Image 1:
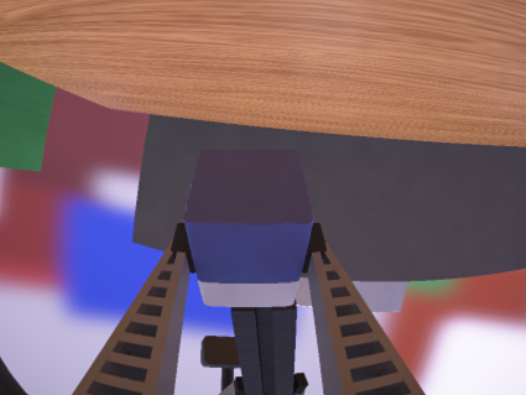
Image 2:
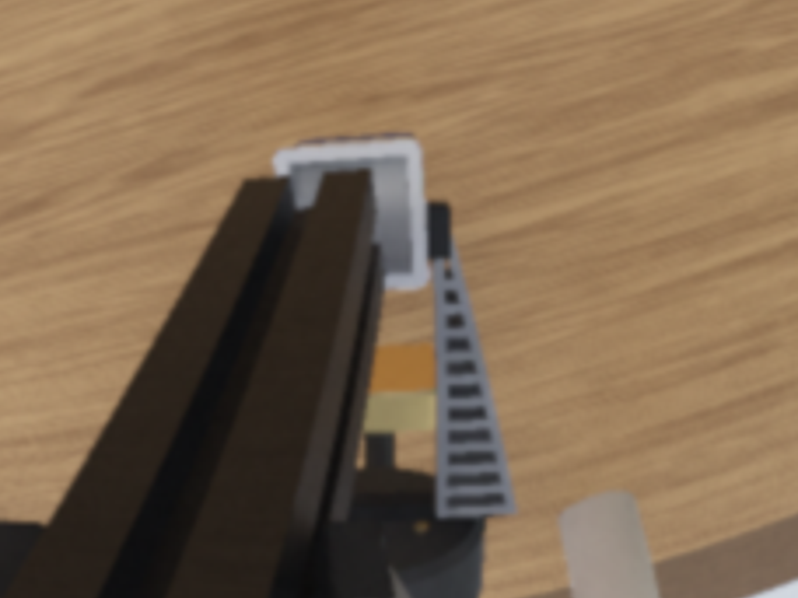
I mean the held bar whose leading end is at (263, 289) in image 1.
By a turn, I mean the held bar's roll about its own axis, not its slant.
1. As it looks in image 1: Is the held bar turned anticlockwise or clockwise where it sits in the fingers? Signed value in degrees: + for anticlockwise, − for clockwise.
-12

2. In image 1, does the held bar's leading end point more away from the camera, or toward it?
Toward

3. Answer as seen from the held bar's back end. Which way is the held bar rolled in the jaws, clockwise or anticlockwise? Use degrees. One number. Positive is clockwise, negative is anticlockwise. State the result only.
-12

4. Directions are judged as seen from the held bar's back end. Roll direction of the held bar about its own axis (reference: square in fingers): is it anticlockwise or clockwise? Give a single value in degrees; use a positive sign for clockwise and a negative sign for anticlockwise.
-12

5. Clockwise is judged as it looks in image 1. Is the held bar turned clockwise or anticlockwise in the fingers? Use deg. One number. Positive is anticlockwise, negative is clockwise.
-12
